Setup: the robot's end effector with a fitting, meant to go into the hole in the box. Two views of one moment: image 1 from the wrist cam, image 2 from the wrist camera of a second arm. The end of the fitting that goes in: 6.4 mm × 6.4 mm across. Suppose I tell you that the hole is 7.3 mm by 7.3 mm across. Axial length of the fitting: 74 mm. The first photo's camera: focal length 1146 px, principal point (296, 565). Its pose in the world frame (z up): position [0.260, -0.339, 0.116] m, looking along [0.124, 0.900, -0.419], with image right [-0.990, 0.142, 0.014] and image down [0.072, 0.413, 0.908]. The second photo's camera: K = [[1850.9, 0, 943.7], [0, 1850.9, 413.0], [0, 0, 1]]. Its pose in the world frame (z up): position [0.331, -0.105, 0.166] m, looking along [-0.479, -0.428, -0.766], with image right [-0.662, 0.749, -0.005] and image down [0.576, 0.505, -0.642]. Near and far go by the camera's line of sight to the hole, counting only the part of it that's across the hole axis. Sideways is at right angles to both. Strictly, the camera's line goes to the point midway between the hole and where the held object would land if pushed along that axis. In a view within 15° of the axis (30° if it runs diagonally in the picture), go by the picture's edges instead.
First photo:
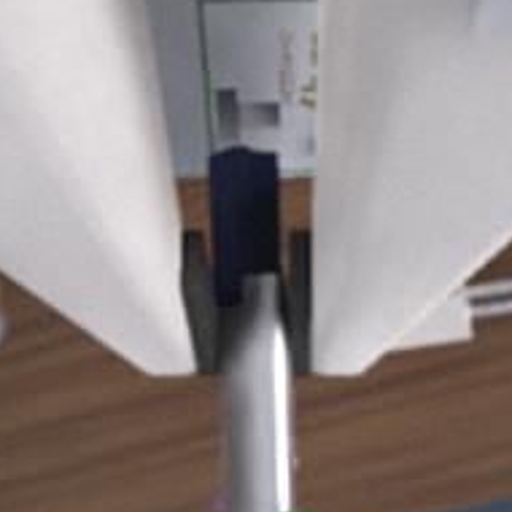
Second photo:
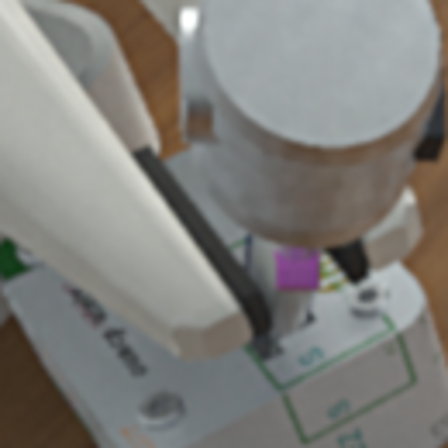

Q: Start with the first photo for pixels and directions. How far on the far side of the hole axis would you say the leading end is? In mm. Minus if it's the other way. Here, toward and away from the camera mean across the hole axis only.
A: 1.4

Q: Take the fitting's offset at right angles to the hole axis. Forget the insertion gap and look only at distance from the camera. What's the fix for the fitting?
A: Move it toward the camera.

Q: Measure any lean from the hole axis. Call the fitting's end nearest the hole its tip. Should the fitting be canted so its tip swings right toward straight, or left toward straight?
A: Right

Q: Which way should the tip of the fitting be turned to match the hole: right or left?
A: Right

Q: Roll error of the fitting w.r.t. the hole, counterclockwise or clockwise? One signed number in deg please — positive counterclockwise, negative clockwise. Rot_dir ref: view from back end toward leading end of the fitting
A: -29

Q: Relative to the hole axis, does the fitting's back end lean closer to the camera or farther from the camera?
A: farther

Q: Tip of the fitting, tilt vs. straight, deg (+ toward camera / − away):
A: 34°
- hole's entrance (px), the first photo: (246, 115)
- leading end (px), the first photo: (247, 151)
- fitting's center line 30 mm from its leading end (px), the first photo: (256, 431)
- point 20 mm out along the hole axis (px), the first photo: (245, 263)
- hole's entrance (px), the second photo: (279, 327)
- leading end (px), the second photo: (275, 310)
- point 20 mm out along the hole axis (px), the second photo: (222, 190)
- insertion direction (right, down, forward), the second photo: [0.00, 0.64, 0.77]
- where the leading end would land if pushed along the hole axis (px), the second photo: (284, 334)
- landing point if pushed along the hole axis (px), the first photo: (247, 125)
